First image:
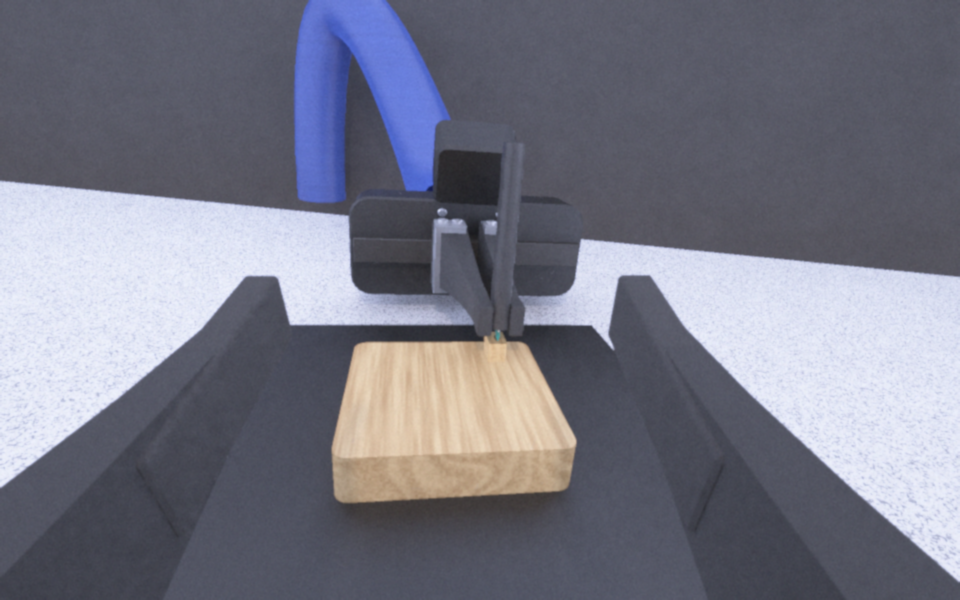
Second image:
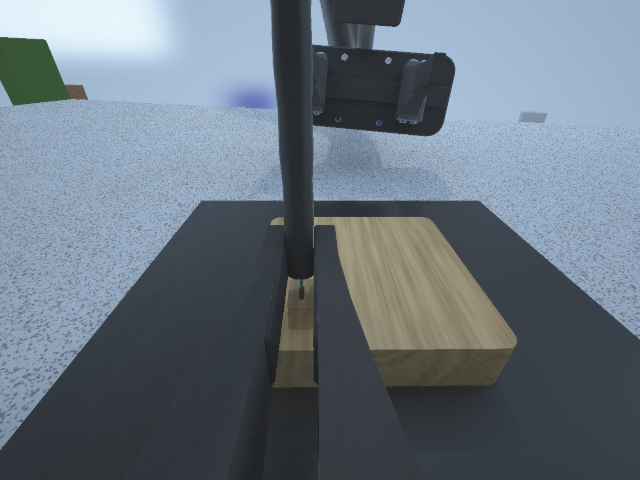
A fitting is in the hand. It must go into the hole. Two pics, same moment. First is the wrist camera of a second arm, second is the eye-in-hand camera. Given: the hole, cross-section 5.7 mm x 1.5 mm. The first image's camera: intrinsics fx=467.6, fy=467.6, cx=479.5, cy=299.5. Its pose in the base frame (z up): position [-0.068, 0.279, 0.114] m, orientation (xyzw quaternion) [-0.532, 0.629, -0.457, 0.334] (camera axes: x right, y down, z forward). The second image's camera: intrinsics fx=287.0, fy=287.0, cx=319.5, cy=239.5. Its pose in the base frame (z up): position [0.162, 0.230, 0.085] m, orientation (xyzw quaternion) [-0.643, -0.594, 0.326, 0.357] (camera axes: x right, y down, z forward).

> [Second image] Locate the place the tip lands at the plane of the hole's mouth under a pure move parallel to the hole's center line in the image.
(302, 286)
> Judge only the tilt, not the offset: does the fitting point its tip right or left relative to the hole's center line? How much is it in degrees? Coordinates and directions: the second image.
0 deg
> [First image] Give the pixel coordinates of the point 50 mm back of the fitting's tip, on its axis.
(507, 217)
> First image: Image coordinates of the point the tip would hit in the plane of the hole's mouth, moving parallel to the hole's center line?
(496, 340)
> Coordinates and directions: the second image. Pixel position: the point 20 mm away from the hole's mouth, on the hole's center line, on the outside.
(299, 230)
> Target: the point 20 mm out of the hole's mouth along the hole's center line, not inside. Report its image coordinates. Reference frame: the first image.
(499, 292)
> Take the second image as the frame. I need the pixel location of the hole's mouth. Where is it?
(301, 292)
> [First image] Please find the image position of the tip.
(497, 338)
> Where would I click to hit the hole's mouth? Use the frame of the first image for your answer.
(495, 337)
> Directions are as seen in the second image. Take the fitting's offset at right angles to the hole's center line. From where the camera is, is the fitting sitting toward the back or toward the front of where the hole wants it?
back
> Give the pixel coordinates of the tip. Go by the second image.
(301, 283)
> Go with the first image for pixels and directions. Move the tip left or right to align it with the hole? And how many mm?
Left, 0.6 mm
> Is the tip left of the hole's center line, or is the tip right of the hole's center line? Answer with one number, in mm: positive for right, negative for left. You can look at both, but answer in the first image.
0.6
